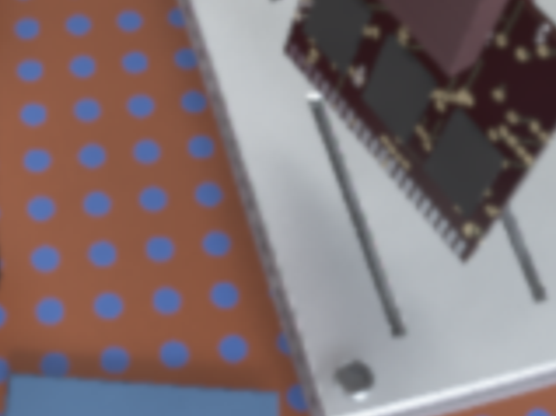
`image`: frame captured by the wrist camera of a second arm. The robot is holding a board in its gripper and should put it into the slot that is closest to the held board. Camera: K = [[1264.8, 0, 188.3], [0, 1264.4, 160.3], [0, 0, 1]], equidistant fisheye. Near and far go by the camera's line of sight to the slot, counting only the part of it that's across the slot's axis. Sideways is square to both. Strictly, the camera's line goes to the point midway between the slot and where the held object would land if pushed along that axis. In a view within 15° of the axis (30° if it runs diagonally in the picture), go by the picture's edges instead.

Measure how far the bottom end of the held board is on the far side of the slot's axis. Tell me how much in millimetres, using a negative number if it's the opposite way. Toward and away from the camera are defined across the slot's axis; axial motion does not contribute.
2.2
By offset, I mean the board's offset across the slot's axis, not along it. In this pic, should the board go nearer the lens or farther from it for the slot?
Nearer
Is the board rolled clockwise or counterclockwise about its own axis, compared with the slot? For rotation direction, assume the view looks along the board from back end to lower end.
counterclockwise
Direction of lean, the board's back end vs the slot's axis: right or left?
right
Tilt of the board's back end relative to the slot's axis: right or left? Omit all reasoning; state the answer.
right
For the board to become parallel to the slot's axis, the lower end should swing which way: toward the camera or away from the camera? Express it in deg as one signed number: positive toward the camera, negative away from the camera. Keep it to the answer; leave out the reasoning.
-2
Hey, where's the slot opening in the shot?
(355, 210)
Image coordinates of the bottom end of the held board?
(374, 152)
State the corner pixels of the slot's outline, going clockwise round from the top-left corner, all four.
(307, 98), (320, 95), (407, 334), (393, 337)
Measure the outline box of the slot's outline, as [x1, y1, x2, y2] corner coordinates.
[307, 95, 407, 337]
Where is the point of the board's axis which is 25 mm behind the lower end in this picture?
(420, 54)
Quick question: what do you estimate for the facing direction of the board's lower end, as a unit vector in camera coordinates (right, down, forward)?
[-0.13, 0.52, 0.84]
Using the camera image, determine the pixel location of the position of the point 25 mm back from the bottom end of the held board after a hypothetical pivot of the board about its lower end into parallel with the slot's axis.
(407, 54)
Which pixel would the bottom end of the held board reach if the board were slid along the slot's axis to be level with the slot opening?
(357, 199)
